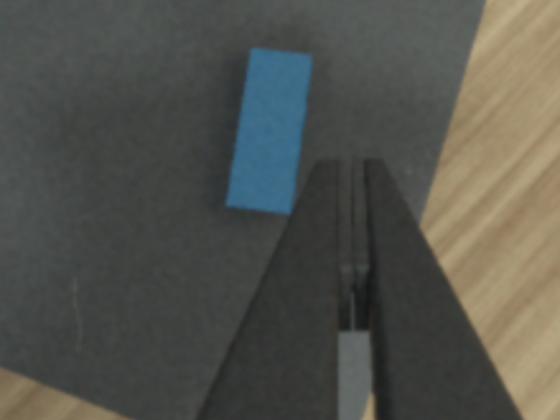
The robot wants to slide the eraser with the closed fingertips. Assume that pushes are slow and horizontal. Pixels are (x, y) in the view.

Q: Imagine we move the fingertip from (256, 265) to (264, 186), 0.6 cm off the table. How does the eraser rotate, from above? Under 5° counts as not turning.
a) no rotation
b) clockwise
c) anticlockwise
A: a
